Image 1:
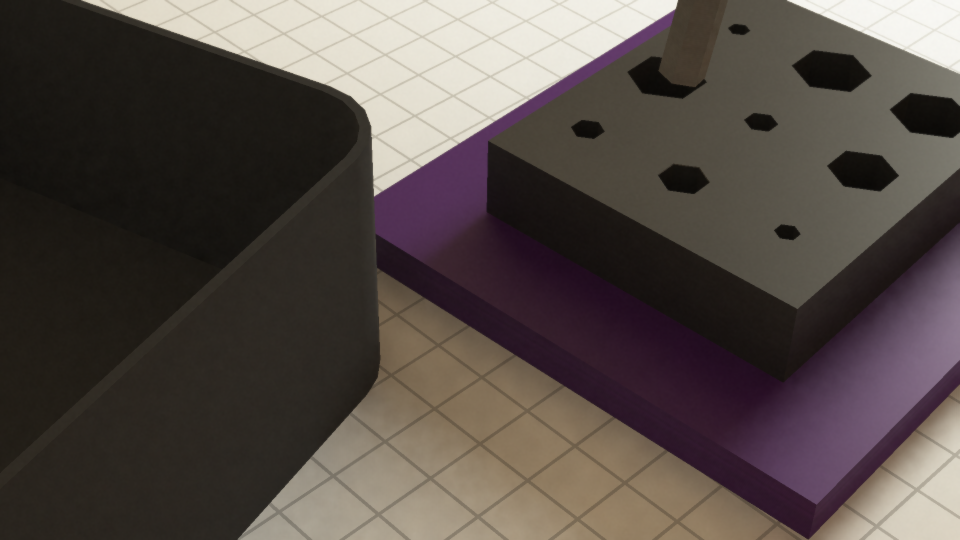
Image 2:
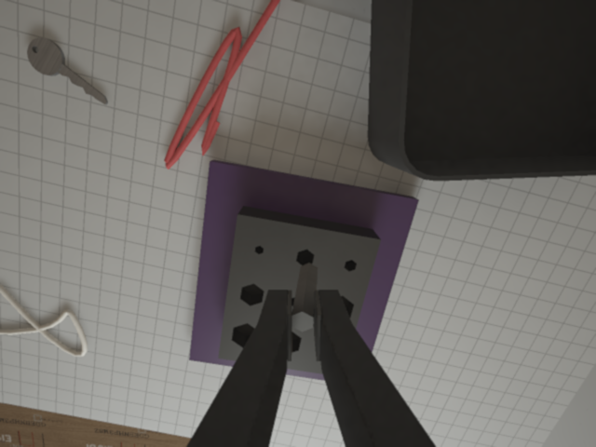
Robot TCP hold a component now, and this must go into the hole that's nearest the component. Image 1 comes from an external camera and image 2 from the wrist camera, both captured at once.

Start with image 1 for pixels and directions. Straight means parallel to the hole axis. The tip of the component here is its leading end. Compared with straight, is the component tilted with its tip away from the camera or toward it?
It's tilted with its tip toward the camera.
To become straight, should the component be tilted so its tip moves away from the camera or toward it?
It should be tilted so its tip moves away from the camera.
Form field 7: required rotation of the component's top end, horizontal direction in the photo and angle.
Left, 8.2°
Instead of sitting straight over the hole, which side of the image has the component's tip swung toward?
Left
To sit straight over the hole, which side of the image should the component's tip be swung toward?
Right
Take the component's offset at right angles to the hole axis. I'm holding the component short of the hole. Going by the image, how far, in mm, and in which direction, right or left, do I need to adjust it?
3.3 mm, right
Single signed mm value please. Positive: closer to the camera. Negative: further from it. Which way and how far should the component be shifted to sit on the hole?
-5.2
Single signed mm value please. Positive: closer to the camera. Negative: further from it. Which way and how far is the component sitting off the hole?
5.2
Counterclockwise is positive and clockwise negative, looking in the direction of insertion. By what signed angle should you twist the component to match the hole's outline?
-10.5°
